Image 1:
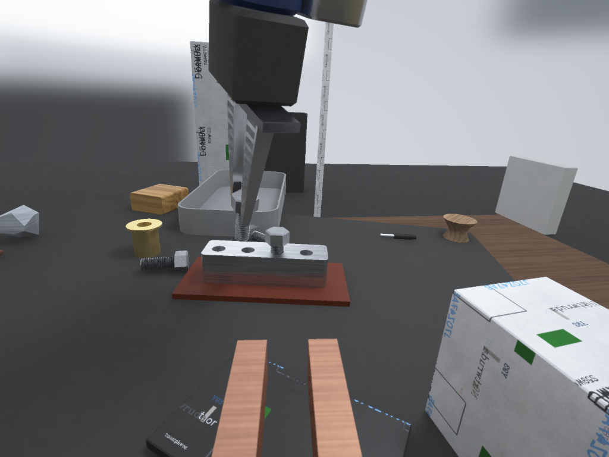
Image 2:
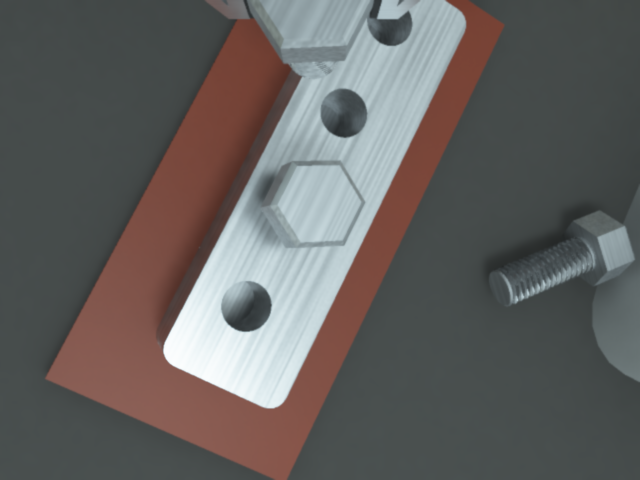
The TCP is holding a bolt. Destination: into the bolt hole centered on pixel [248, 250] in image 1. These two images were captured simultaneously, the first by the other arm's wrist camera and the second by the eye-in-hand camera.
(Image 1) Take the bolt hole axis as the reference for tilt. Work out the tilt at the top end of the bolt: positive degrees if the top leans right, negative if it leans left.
+5°
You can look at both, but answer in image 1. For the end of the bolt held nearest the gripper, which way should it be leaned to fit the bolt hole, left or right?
left
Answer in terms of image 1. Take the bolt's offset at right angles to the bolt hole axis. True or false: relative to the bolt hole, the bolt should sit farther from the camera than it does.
True
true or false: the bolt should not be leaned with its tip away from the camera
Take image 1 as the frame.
true
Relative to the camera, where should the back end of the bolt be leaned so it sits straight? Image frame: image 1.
Away from the camera
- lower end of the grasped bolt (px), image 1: (241, 237)
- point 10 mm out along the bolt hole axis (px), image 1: (247, 239)
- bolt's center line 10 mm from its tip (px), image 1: (242, 228)
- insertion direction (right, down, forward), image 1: [-0.05, 0.94, 0.35]
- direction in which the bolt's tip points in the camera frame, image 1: [-0.18, 0.81, 0.56]
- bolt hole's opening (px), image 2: (344, 113)
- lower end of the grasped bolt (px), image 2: (313, 52)
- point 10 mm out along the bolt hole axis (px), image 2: (357, 105)
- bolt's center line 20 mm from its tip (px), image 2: (312, 26)
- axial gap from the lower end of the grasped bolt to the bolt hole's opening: 18.6 mm
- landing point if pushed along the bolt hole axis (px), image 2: (292, 71)
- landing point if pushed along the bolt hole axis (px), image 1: (242, 257)
